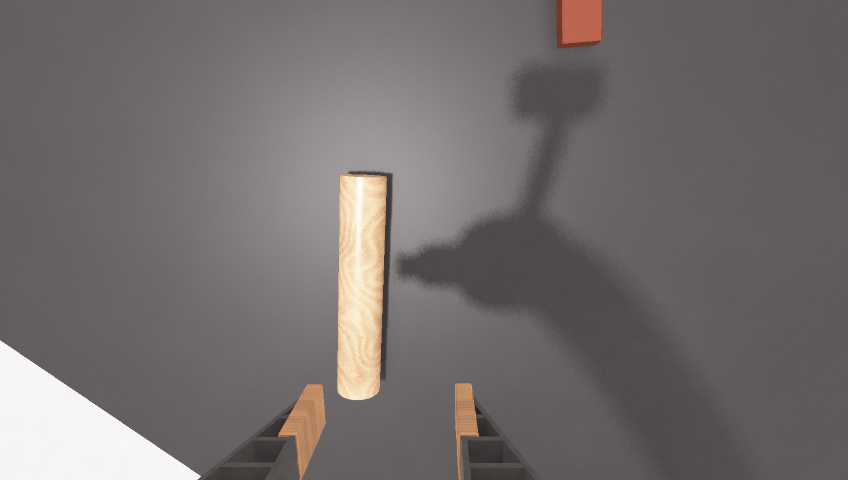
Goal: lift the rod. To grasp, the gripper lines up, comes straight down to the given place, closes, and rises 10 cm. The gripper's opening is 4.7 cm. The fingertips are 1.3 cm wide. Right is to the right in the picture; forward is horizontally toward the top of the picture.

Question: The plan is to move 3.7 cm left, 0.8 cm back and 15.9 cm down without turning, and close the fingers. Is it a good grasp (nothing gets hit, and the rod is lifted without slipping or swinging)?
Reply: Yes

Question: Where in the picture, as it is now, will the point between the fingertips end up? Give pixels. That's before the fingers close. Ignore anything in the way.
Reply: (363, 288)

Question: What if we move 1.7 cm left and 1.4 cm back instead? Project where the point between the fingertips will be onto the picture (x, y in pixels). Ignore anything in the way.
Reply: (343, 438)

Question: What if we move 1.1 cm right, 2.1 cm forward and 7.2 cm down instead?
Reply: (425, 287)

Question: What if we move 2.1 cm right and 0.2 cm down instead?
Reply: (447, 402)

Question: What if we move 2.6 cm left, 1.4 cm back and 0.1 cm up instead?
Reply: (319, 438)
